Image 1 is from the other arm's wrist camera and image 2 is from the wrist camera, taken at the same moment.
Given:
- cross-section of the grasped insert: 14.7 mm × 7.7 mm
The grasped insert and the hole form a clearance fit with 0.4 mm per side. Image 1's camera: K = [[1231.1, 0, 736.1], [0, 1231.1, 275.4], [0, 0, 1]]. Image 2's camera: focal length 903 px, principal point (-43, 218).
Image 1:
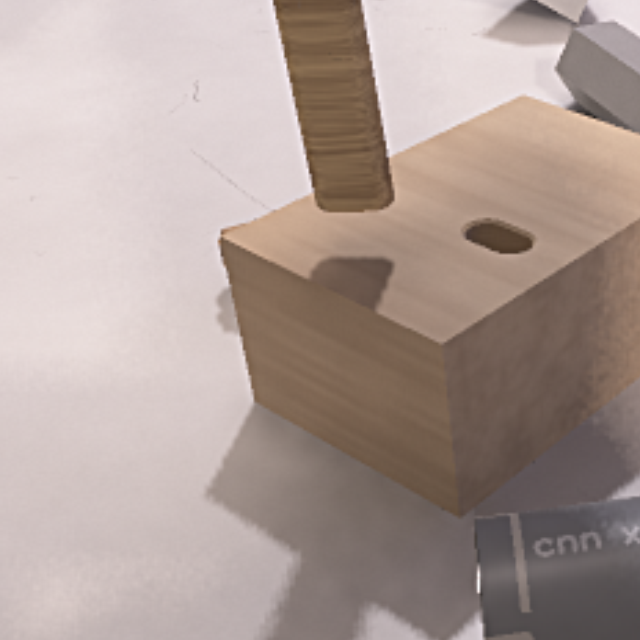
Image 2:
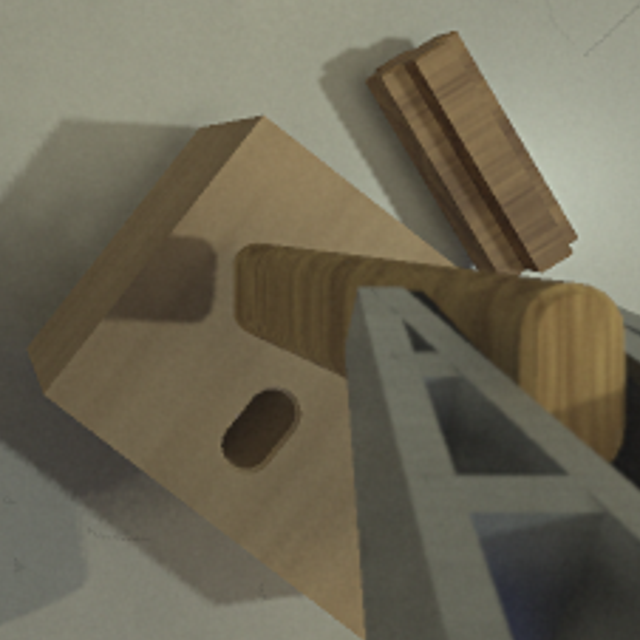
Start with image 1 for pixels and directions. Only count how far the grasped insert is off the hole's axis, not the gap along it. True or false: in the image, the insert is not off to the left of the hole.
False
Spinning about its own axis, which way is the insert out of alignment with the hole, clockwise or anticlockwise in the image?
It's out anticlockwise.
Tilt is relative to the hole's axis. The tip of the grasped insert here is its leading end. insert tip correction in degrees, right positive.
-2
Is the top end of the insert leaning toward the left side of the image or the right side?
Left side
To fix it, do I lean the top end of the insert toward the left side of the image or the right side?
Right side
